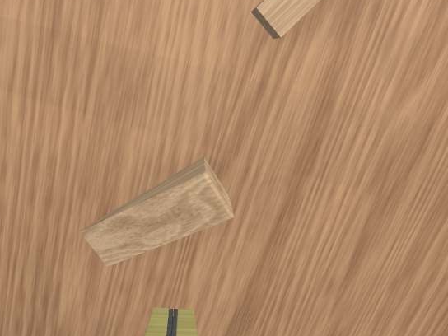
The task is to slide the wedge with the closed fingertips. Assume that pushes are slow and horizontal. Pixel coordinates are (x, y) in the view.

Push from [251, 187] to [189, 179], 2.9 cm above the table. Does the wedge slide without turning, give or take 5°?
No
